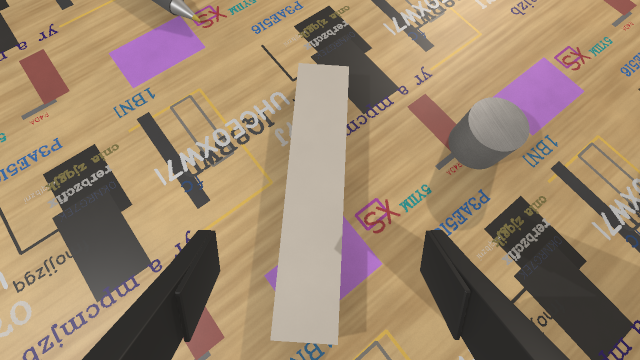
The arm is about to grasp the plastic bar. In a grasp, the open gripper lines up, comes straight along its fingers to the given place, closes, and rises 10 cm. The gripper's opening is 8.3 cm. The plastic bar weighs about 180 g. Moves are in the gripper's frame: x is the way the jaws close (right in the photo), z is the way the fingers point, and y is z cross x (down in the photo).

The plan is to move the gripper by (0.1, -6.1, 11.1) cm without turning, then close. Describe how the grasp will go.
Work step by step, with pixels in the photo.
Open fingertips: (257, 76) and (382, 78)
Their height above the table: 5.7 cm
Way in: clear.
Between the pads: nothing. They close 3.3 cm short of it.
Answer: The fingers miss it, and close on air.
